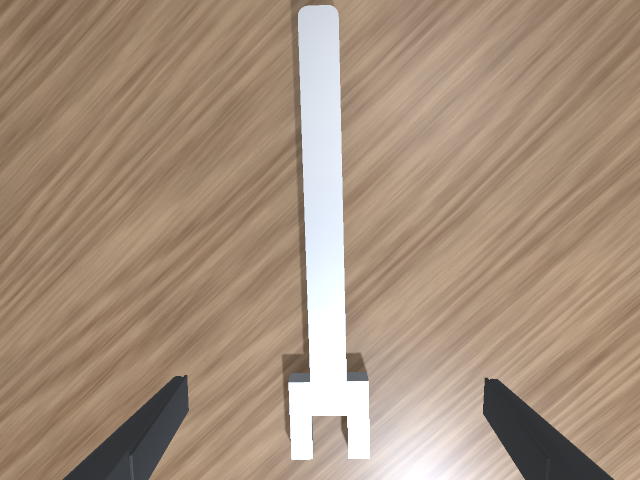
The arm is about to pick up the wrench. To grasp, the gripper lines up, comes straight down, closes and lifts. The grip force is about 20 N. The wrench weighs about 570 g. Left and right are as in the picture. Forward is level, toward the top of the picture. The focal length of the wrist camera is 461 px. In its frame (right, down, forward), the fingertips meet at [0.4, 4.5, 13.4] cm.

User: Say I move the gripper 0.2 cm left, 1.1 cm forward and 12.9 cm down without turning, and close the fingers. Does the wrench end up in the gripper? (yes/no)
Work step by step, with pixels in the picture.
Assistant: Open fingertips: [252, 267] and [404, 267]
Their height above the table: 0.7 cm
Way in: clear.
The fingers overlap it by 0.6 cm from their tips.
Width at the pads: 2.0 cm
Once gripped, the pads press on it head-on.
Weight: about 570 g
Center of mass: [325, 267], 0.0 cm horizontally from the middle of where it's gripped
The pads can hold that.
Answer: yes

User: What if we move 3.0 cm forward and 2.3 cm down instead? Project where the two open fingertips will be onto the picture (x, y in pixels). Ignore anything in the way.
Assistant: [205, 274] and [464, 275]

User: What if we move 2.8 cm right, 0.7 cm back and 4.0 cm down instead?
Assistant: [294, 361] and [522, 362]

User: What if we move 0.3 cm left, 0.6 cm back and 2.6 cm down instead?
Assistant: [204, 372] and [450, 374]

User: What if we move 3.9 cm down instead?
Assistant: [219, 343] and [448, 345]
